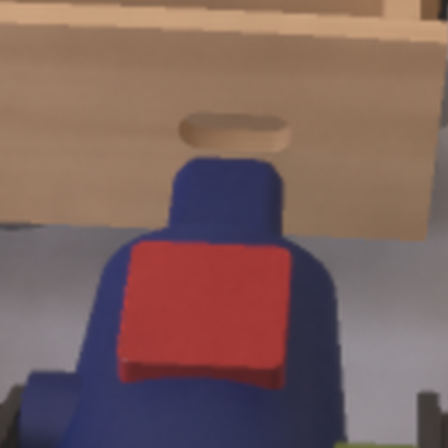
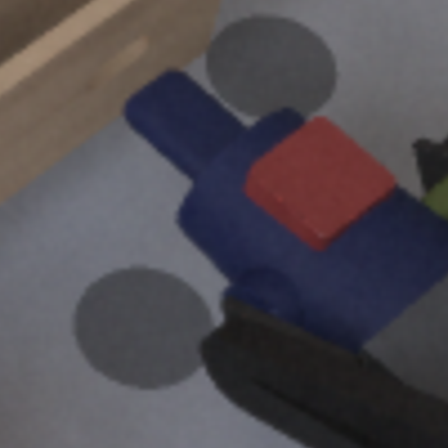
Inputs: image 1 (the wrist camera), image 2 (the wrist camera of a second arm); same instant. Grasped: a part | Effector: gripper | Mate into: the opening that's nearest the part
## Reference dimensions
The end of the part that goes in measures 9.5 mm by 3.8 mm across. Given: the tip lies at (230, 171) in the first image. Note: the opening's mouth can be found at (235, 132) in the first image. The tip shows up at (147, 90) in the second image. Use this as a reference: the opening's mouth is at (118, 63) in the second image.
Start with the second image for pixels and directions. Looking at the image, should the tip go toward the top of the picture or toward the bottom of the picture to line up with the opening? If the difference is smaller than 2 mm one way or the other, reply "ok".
ok
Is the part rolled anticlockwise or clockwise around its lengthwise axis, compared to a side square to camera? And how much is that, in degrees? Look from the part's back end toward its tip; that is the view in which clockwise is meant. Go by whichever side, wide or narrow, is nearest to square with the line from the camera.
32 degrees clockwise
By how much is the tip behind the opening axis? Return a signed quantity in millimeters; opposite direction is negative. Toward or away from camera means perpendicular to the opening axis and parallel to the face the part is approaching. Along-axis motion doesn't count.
0.1
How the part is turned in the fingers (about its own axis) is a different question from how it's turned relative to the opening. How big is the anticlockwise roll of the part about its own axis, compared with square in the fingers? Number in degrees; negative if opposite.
-3
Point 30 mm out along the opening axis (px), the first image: (208, 400)
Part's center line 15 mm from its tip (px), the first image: (217, 302)
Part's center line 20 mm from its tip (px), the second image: (274, 202)
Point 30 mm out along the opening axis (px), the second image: (309, 231)
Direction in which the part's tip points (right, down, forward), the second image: [-0.66, -0.67, 0.34]
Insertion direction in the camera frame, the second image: [-0.66, -0.67, 0.34]
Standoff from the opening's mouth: 4.9 mm
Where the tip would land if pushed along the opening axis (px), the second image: (117, 64)
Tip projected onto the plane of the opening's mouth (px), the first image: (234, 133)
